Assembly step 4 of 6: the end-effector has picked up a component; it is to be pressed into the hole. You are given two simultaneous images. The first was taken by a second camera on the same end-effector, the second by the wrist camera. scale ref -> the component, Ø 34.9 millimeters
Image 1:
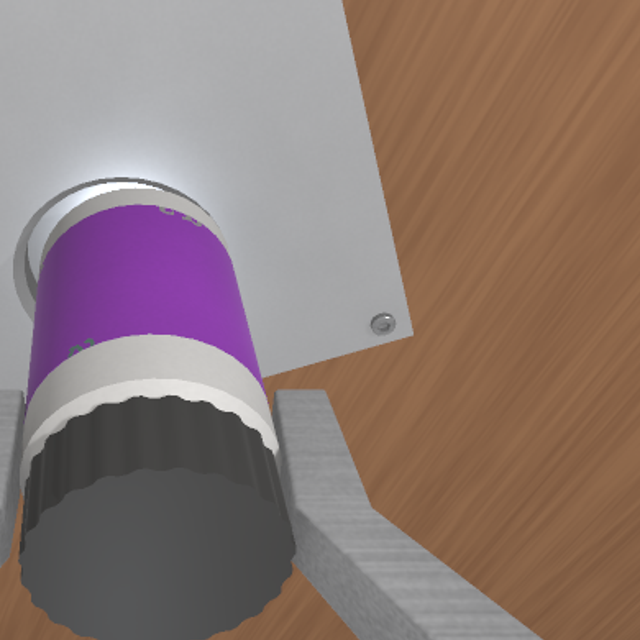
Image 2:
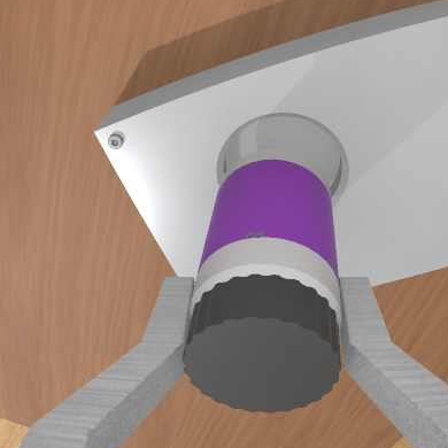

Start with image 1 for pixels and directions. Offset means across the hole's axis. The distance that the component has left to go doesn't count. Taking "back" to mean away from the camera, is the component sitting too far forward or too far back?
too far forward
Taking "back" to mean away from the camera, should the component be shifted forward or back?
back
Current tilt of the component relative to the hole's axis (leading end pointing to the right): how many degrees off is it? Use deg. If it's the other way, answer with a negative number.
-2
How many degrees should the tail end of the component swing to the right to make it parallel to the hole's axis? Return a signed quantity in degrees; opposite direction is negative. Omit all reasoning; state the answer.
-2
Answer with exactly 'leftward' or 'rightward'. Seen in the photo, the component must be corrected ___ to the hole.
leftward
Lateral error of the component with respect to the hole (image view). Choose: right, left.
Right
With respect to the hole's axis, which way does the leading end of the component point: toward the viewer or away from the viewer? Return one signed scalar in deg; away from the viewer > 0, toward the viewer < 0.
0
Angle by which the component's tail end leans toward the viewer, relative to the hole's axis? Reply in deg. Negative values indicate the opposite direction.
0
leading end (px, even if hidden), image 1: (135, 268)
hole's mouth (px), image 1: (122, 275)
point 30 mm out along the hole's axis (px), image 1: (122, 375)
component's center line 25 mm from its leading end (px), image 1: (141, 351)
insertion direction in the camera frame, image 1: [-0.02, -0.59, 0.81]
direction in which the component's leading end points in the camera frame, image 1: [-0.05, -0.58, 0.81]
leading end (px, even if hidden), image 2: (274, 196)
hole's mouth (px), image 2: (282, 174)
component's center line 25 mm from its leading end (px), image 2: (270, 245)
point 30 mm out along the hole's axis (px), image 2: (283, 230)
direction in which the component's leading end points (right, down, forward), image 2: [0.05, -0.60, 0.80]
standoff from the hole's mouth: 5.2 mm
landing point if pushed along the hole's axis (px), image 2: (274, 187)
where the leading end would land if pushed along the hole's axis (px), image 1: (135, 253)
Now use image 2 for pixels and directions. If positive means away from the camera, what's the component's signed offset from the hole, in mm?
+5.0 mm
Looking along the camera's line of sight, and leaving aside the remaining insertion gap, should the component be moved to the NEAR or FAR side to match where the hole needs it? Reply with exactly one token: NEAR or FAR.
NEAR
